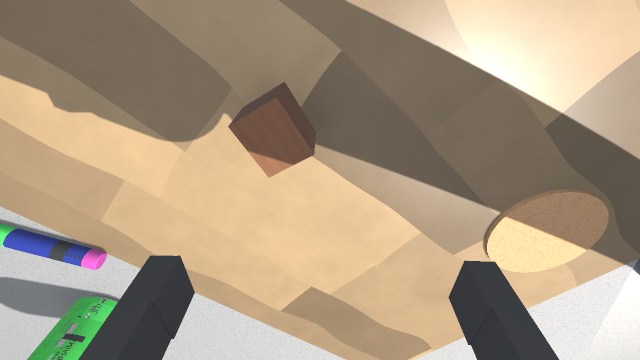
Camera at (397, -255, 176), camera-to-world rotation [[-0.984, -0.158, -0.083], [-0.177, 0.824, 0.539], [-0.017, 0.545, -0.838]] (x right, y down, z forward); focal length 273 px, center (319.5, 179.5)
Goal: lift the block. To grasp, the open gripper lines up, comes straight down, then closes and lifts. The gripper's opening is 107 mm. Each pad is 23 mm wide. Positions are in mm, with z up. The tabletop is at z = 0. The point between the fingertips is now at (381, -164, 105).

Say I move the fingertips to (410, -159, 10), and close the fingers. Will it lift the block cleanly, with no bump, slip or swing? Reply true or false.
false
